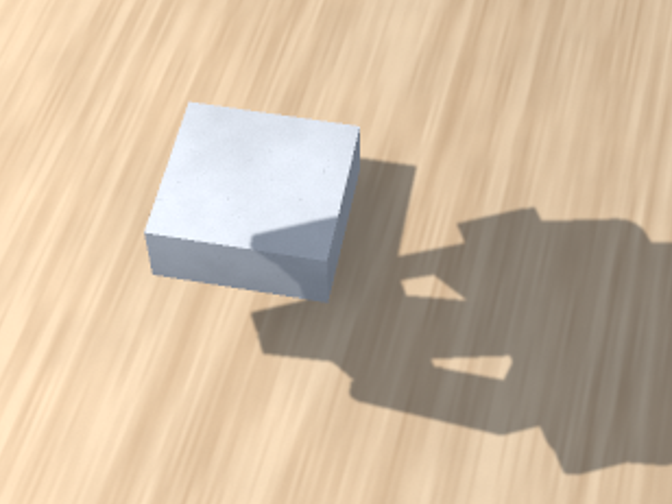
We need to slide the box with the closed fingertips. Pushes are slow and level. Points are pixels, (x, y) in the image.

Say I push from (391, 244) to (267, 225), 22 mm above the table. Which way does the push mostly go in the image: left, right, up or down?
left

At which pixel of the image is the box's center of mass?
(256, 200)

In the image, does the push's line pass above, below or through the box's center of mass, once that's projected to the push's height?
Below it

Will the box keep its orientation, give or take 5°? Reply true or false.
false
